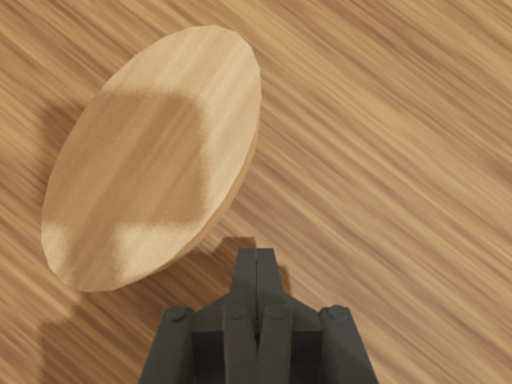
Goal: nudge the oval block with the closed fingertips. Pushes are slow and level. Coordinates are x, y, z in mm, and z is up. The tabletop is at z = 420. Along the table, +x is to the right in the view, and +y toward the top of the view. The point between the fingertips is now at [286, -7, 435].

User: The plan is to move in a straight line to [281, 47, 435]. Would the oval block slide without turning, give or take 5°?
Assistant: No.

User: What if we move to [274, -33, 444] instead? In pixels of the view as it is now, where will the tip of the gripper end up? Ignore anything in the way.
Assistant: [216, 362]

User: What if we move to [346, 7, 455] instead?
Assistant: [461, 232]
